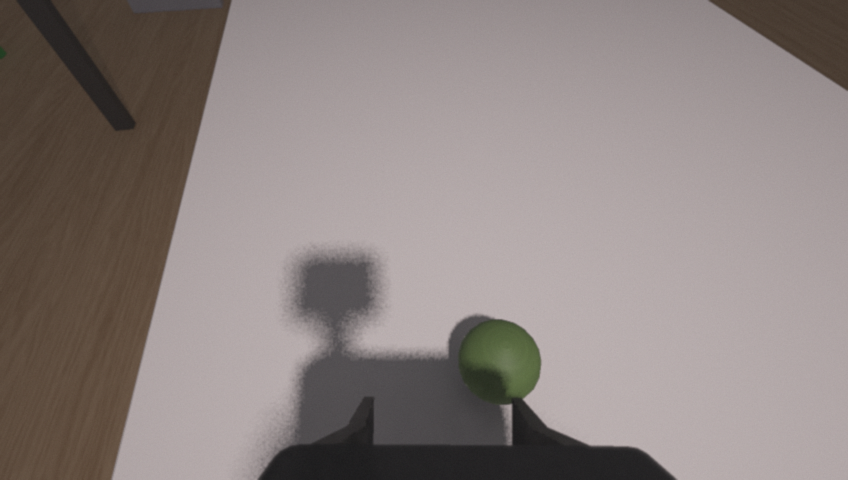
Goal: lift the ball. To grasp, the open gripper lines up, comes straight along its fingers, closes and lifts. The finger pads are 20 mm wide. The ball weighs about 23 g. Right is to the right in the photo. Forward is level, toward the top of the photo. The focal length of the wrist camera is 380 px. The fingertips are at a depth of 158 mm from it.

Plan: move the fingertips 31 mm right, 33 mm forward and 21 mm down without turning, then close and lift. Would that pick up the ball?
Yes.

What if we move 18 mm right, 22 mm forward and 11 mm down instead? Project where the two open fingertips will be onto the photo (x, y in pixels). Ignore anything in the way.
[417, 375] and [538, 376]

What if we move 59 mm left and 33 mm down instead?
[258, 436] and [376, 436]

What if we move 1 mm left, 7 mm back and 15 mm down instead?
[373, 446] and [504, 447]

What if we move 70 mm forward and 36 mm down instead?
[388, 307] and [483, 308]

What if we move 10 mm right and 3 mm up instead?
[397, 419] and [536, 420]

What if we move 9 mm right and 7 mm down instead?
[397, 423] and [529, 424]
